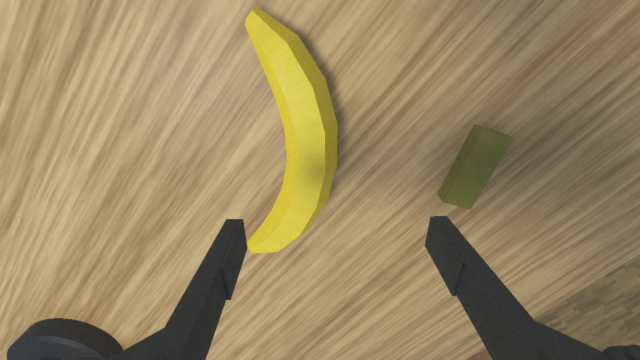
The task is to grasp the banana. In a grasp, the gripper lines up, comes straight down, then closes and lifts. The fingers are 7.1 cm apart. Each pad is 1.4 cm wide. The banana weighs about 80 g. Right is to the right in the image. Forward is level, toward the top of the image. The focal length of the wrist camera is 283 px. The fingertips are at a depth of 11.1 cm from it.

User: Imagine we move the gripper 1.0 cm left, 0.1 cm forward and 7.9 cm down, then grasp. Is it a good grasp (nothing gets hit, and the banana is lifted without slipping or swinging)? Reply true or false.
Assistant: true
